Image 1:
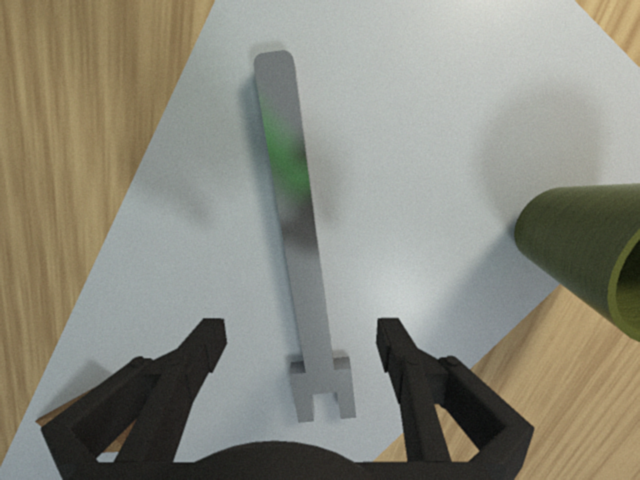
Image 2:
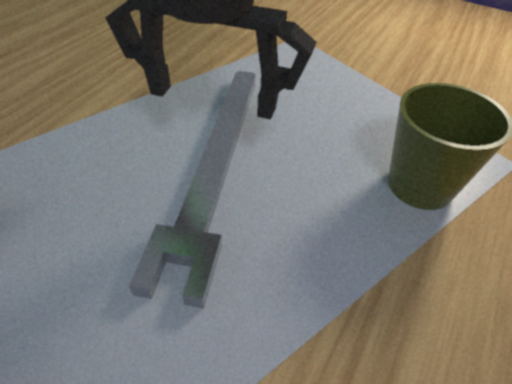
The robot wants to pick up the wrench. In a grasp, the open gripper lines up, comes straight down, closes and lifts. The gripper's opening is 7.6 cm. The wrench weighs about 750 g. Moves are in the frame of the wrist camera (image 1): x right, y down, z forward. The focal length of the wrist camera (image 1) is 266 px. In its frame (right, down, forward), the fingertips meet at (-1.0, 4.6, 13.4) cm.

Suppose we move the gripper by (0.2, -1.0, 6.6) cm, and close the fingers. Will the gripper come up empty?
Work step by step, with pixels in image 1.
Open fingertips: (259, 287) and (360, 287)
Their height above the table: 0.5 cm
Way in: clear.
The fingers overlap it by 0.8 cm from their tips.
Width at the pads: 2.4 cm
Once gripped, the pads press on it about 5° from head-on.
Weight: about 750 g
Center of mass: (308, 287), 0.1 cm horizontally from the middle of where it's gripped
The pads can hold that.
Answer: No.

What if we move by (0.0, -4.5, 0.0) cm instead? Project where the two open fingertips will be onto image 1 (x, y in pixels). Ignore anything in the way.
(226, 242) and (376, 241)

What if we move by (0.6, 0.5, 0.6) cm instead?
(241, 336) and (384, 336)

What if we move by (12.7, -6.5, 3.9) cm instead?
(441, 211) and (558, 210)

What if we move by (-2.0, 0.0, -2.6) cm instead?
(154, 352) and (340, 351)

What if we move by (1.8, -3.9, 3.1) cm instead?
(272, 250) and (394, 250)

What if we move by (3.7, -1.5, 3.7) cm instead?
(303, 288) and (421, 288)
